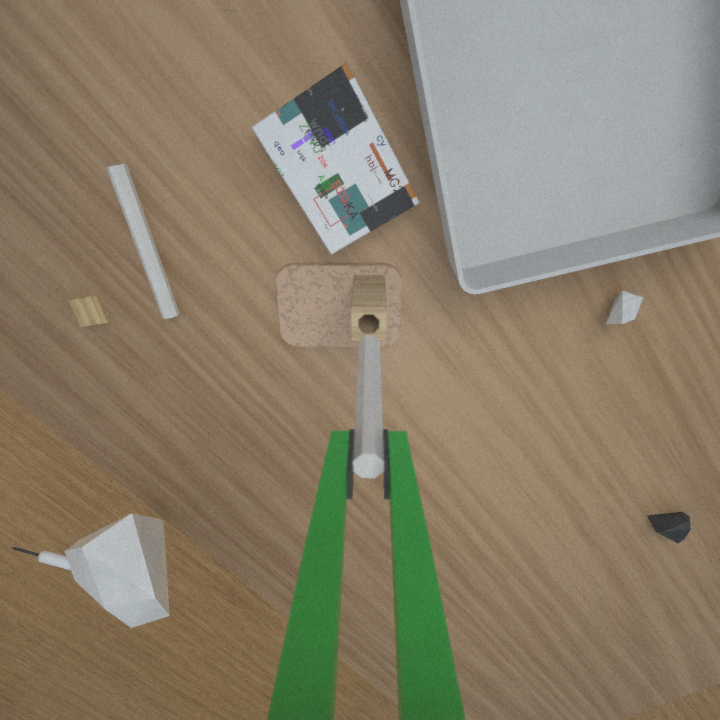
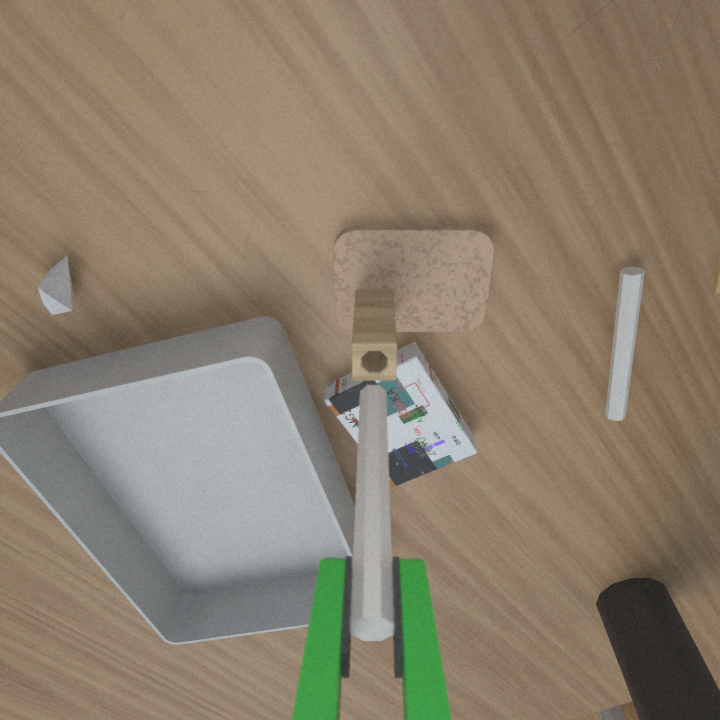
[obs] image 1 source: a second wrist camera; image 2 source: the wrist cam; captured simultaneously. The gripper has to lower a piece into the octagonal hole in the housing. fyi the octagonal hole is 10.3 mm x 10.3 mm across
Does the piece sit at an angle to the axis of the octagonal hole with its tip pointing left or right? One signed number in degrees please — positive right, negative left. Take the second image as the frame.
0.0

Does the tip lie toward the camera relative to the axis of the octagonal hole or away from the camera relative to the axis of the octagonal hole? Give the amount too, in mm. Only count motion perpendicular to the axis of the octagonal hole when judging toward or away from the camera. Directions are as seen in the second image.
0 mm
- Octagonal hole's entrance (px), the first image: (368, 324)
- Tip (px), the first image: (369, 345)
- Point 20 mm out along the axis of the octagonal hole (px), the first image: (368, 341)
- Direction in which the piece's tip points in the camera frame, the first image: [0.01, -0.46, 0.89]
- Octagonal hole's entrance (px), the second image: (374, 362)
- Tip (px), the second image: (373, 395)
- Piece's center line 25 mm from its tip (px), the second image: (372, 441)
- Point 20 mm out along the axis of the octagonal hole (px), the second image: (374, 391)
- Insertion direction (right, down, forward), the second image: [0.01, -0.54, 0.84]
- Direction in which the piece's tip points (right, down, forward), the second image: [0.01, -0.54, 0.84]
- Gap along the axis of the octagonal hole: 23 mm
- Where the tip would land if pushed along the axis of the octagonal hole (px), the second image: (373, 361)
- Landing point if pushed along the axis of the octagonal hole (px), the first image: (369, 325)
